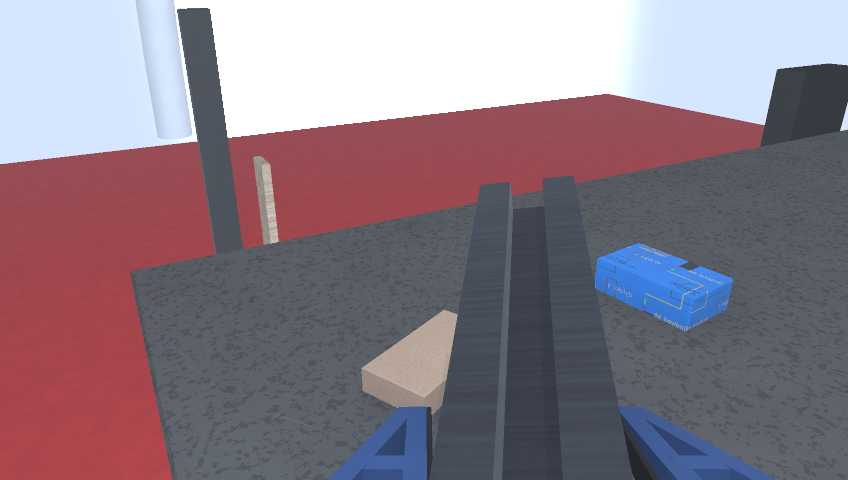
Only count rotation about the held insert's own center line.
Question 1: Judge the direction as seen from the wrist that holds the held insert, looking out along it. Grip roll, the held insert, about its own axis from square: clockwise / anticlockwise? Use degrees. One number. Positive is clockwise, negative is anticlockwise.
-10
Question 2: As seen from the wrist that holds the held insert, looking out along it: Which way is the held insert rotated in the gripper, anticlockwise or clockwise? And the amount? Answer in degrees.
10° anticlockwise
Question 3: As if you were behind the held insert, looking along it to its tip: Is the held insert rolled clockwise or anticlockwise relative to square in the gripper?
Anticlockwise
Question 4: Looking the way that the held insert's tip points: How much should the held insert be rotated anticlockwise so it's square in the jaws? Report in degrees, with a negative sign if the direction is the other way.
-10
